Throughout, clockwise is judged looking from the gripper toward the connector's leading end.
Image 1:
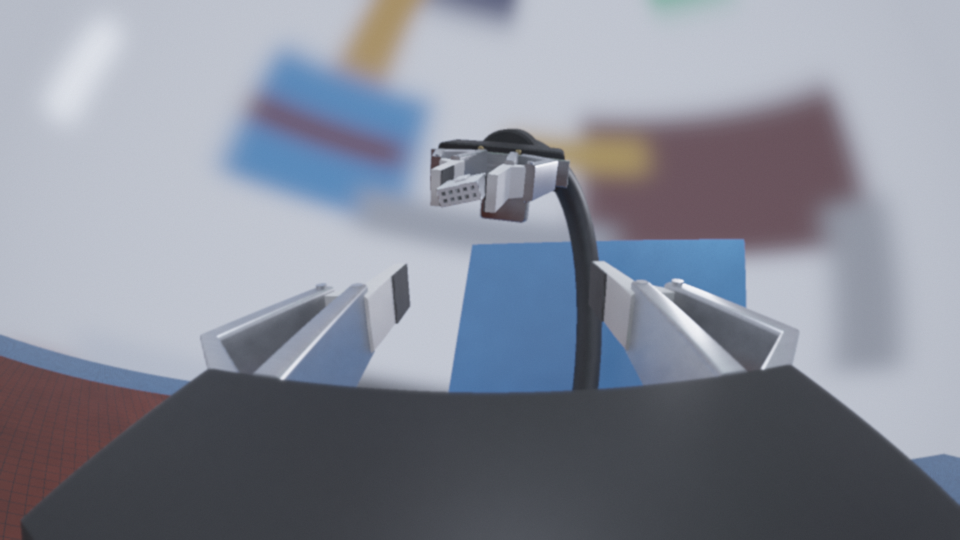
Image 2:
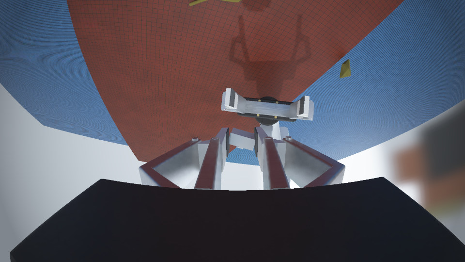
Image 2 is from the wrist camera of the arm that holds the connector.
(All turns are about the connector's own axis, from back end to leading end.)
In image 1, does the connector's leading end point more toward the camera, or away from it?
toward
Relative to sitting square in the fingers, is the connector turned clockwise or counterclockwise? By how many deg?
17° clockwise
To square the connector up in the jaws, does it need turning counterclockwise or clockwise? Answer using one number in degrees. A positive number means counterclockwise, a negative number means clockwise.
17
